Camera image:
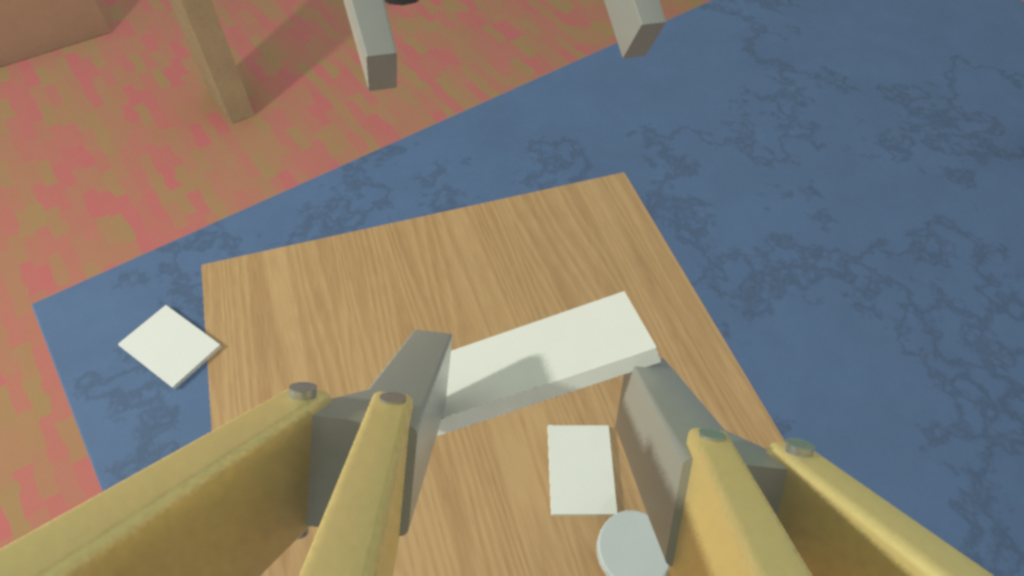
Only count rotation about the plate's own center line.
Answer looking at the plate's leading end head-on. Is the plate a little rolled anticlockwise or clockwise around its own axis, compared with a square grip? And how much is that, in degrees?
clockwise, 27 degrees
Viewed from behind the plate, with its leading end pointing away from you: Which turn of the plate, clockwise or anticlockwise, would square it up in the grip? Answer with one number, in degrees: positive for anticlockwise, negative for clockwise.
-27
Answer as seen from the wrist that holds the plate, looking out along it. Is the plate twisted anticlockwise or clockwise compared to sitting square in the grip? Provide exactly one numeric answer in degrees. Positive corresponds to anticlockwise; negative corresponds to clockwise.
27
